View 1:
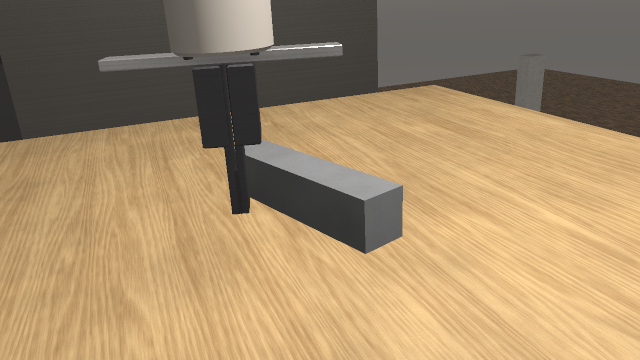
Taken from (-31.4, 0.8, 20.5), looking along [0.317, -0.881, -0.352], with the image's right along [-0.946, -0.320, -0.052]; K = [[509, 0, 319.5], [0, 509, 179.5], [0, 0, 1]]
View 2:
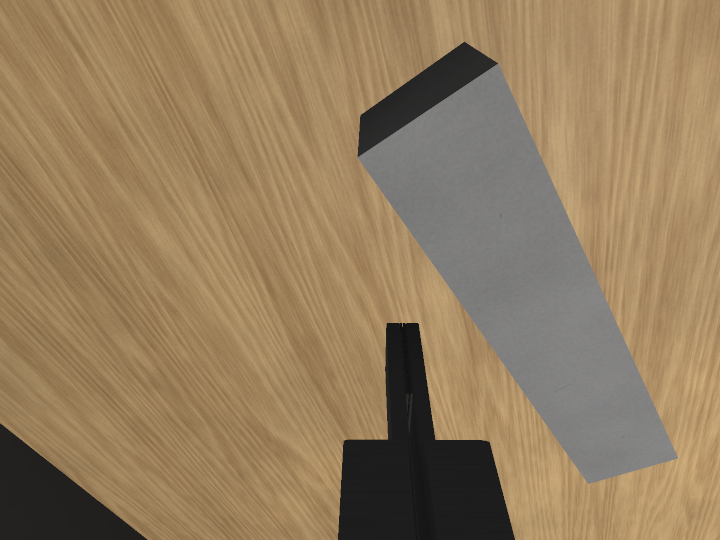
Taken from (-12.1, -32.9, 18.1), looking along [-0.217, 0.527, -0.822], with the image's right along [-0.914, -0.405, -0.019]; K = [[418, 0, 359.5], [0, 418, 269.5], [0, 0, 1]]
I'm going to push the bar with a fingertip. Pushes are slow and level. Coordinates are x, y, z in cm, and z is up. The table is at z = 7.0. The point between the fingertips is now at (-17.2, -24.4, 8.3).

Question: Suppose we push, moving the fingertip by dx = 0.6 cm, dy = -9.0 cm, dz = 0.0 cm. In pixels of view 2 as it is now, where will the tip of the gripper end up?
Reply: (574, 58)

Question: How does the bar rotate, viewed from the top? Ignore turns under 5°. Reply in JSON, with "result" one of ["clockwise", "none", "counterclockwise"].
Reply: {"result": "clockwise"}
